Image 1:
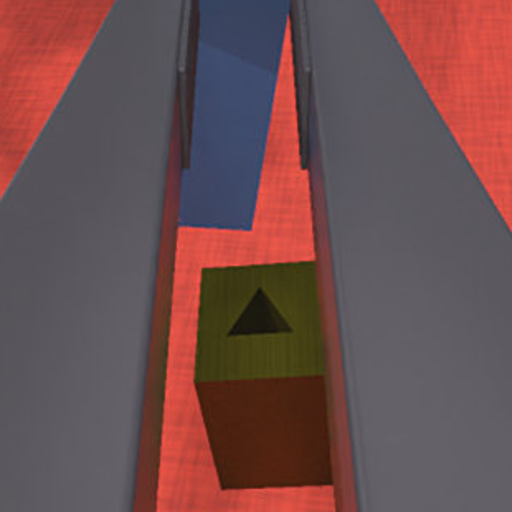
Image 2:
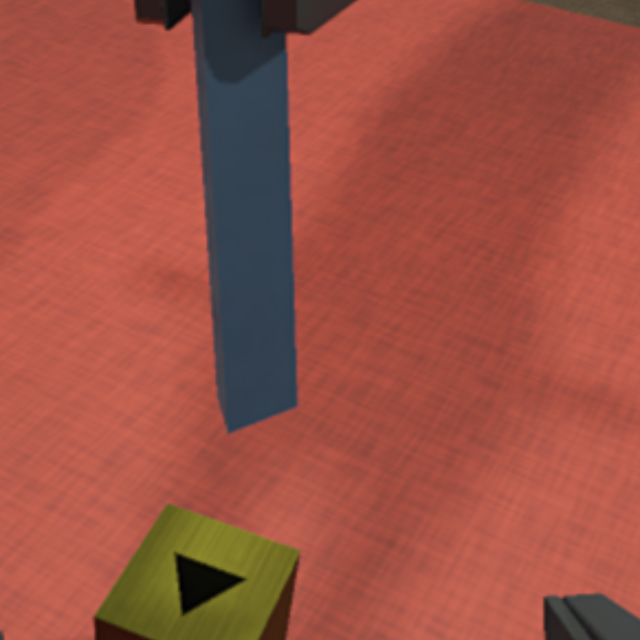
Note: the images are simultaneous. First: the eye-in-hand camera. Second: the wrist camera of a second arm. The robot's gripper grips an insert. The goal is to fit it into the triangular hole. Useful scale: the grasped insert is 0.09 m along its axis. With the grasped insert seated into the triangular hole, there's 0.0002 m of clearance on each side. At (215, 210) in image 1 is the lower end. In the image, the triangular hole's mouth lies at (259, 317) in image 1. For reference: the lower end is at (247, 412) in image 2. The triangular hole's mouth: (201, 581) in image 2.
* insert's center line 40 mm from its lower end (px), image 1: (235, 37)
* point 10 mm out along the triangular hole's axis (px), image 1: (252, 279)
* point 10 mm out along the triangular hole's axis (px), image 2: (204, 534)
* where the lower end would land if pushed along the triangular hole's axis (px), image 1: (241, 337)
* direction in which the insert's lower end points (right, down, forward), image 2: [0.06, 0.91, 0.41]
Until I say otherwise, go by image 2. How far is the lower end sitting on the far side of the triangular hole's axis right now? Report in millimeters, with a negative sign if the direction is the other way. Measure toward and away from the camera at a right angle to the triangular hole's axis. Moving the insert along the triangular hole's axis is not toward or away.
2.6
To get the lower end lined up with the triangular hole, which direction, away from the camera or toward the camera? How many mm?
toward, 2.6 mm
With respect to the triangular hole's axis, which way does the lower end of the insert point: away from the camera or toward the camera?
toward
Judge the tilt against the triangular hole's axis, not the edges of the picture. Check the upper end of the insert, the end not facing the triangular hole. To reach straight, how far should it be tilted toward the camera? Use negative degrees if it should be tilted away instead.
16°
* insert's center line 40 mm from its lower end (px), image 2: (230, 83)
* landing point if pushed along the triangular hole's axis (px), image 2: (231, 570)
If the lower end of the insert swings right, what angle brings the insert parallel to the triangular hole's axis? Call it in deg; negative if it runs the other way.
-8
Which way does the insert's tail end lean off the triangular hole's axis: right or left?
left
